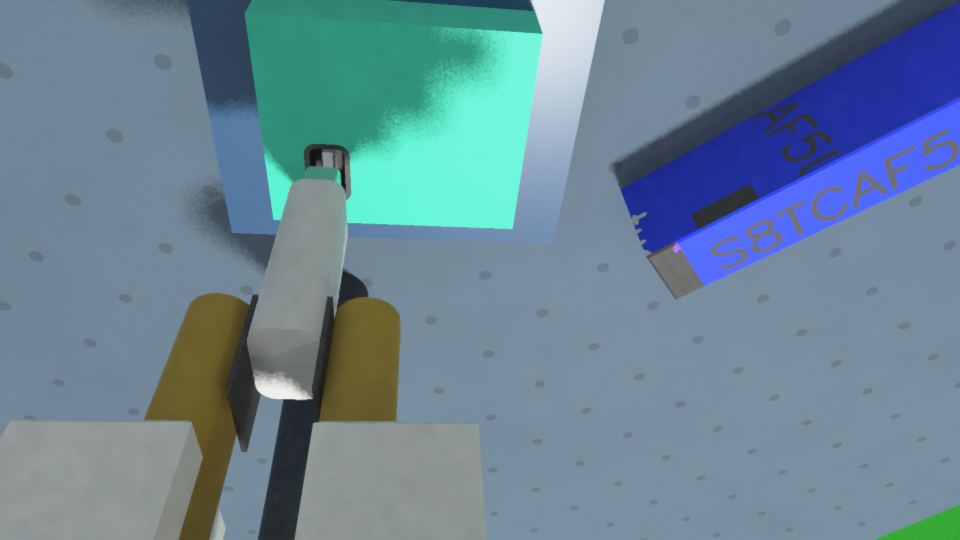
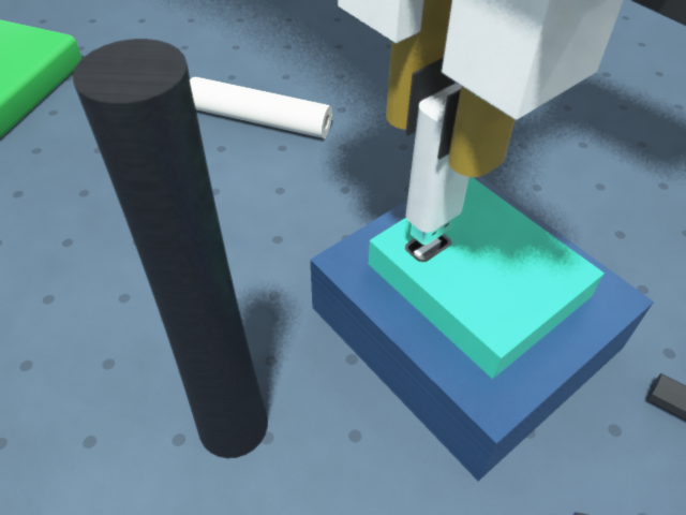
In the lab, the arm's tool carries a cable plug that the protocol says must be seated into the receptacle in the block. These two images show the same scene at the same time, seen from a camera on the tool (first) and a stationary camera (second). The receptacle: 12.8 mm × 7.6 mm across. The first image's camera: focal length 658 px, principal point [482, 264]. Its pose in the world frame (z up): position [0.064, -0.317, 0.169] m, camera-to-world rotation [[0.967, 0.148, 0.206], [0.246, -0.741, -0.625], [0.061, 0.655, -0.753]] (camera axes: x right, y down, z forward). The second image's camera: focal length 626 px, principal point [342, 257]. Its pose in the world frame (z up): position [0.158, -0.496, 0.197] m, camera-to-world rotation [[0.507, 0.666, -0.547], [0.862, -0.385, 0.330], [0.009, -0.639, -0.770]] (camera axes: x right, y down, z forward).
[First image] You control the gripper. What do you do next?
It's lined up and straight, so push it straight in.
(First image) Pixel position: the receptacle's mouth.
[328, 173]
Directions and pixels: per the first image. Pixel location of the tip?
[324, 190]
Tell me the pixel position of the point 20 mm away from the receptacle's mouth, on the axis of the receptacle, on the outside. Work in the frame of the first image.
[316, 228]
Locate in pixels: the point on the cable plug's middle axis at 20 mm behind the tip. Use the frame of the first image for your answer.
[311, 249]
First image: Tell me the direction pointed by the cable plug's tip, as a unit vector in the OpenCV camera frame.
[-0.06, -0.66, 0.75]
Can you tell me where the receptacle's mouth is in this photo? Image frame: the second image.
[428, 244]
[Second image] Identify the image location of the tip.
[430, 230]
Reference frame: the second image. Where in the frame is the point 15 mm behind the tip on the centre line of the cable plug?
[436, 197]
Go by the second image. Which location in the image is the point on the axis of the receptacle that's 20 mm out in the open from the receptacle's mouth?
[435, 201]
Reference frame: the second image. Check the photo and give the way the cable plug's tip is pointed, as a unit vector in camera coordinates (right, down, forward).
[-0.01, 0.64, 0.77]
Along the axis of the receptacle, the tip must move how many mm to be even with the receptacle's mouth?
6.9 mm
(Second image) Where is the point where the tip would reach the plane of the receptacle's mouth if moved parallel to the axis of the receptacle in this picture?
[428, 244]
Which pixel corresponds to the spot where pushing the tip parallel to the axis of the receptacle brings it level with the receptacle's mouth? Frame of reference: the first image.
[328, 173]
